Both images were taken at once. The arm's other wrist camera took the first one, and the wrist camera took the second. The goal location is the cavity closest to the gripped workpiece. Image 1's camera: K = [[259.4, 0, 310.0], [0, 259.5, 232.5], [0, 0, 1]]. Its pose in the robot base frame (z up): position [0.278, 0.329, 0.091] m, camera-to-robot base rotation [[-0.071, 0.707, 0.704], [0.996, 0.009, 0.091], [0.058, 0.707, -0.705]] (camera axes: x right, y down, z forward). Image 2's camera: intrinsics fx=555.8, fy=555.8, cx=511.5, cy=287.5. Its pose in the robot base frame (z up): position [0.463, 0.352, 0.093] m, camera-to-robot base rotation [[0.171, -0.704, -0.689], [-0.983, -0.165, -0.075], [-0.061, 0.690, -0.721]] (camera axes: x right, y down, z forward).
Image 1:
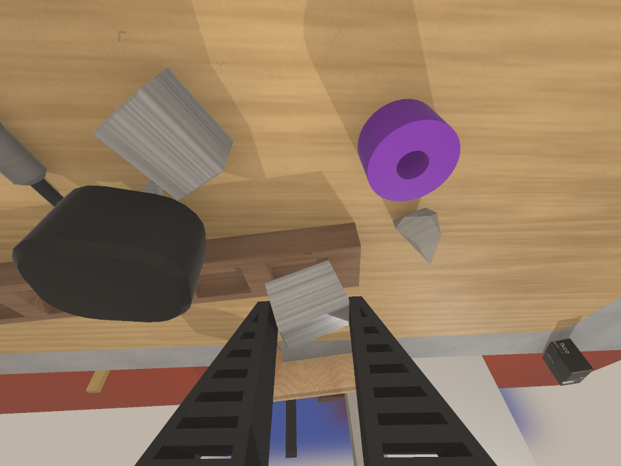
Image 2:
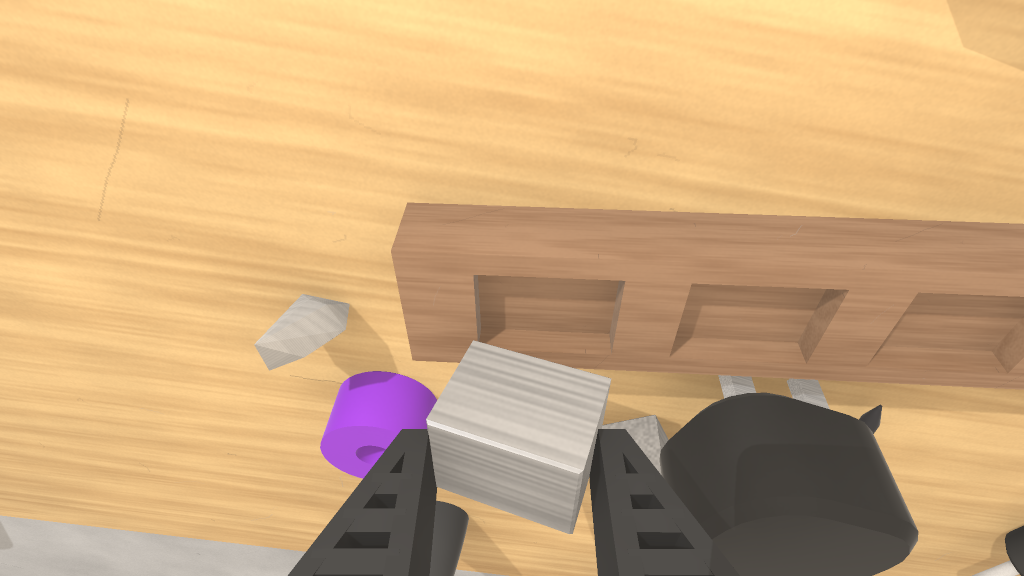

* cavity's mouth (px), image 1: (299, 274)
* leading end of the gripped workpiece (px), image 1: (299, 283)
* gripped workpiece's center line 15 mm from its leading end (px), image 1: (312, 314)
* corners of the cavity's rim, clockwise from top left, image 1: (265, 264), (327, 257), (330, 283), (275, 289)
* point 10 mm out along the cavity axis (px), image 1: (300, 292)
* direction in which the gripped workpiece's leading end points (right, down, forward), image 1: [-0.35, -0.69, 0.63]
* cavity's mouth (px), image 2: (546, 317)
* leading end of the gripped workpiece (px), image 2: (538, 391)
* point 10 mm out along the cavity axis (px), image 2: (545, 355)
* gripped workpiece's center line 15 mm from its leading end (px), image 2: (512, 452)
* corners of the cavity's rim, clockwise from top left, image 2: (473, 274), (625, 280), (611, 354), (478, 348)
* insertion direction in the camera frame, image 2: [0.06, -0.69, 0.72]
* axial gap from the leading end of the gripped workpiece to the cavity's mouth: 11.5 mm
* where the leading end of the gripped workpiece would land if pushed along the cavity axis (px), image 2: (539, 347)
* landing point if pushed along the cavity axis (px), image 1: (299, 262)
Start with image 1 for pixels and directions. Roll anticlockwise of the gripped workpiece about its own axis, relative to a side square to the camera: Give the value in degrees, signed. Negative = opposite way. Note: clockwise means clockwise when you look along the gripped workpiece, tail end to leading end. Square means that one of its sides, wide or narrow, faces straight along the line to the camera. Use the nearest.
-4
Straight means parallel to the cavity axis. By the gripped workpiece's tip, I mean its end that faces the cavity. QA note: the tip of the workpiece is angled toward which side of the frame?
Left
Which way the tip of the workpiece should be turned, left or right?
It should be turned to the right.
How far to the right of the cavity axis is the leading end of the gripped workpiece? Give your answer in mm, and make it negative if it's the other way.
-0.1
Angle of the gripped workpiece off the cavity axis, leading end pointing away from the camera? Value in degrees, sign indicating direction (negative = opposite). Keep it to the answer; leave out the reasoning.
-2
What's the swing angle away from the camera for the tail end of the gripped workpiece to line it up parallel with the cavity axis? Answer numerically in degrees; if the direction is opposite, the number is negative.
-2
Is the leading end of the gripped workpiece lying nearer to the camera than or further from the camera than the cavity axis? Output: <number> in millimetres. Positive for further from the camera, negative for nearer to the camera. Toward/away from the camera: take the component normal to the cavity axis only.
-9.7
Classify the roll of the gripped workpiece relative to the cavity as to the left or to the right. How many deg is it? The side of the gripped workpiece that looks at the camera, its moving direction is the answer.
0 degrees
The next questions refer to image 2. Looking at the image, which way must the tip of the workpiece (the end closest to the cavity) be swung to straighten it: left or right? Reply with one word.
left
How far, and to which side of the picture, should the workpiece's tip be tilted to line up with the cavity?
17° to the left
